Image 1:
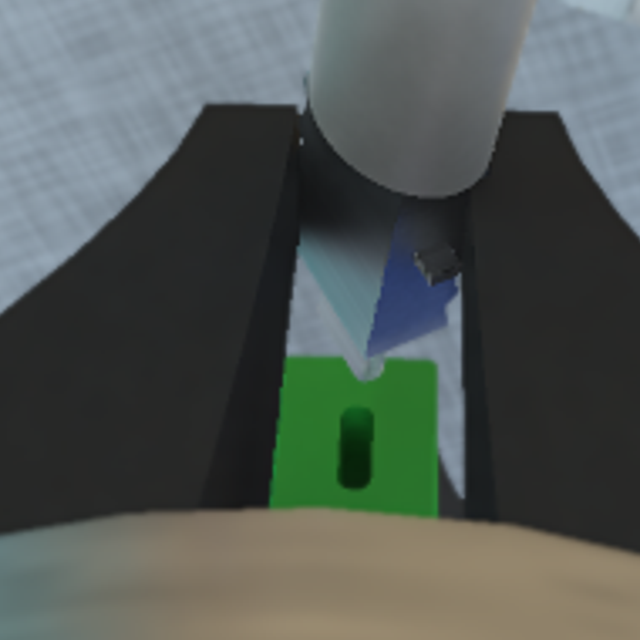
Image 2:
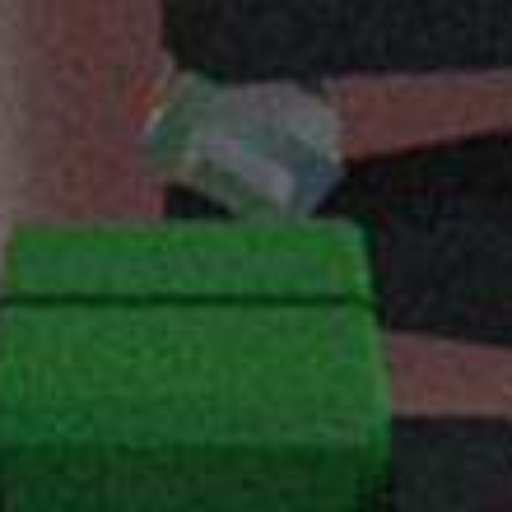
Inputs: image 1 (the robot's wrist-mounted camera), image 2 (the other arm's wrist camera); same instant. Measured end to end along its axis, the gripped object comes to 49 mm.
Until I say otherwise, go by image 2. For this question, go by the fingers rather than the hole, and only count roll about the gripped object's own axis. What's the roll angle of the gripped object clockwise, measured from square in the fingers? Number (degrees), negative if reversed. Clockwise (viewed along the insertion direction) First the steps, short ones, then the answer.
Across its tip, its midline runs from [187, 163] to [284, 223]
Square in the fingers, that would run from [179, 192] to [293, 194]
So it's rolled about 31° counterclockwise
Final answer: -31

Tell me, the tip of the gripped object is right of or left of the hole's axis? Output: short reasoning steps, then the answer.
Tip at [236, 193], hole at [183, 332]
Gap along the axis ≈ 21.1 mm
Pushed straight in, it lands at [241, 330]
Its miss has a component of 57.7 px right
Scale that way ≈ 16.42 px/mm
Offset = 57.7 / 16.42 = 3.5 mm
Final answer: Right

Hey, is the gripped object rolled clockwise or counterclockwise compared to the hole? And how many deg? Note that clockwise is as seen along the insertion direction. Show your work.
Across its tip, its midline runs from [187, 163] to [284, 223]
Matched to the hole, that would run from [179, 192] to [293, 194]
So it's rolled about 32° counterclockwise
Final answer: Counterclockwise, 32°

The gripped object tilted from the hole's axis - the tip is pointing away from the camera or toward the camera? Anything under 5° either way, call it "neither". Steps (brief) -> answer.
Tip at [236, 193]
30 mm back along its center line: [247, 97]
If it were straight, that would be at [231, 49]
The difference has a component of 46.5 px away from the camera
At about 11.66 px/mm, that's 46.5 / 11.66 = 4.0 mm
Its tail end leans asin(4.0 / 30) = 8° that way, so its tip points toward the camera
Final answer: Toward

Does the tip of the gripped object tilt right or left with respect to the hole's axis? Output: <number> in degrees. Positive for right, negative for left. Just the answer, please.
-3

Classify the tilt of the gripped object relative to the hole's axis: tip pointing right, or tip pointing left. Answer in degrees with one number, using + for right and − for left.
-3

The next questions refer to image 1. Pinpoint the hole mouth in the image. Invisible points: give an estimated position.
[355, 447]

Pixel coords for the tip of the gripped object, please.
[349, 342]

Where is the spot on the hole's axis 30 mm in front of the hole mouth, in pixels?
[352, 238]

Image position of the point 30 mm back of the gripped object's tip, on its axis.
[403, 93]

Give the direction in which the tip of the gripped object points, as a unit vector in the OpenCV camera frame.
[-0.14, 0.65, 0.75]

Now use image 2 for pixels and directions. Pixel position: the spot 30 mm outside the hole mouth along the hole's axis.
[186, 148]

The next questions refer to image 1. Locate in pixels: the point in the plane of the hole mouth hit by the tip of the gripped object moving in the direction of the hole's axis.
[352, 480]

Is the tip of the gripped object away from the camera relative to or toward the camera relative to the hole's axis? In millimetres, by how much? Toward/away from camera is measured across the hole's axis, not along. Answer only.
Toward, 3.5 mm

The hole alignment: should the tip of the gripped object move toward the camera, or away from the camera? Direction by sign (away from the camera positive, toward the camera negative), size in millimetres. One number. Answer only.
3.5

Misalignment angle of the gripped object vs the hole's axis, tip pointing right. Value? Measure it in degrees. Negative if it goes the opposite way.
-7

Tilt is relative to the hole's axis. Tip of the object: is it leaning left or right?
Left.
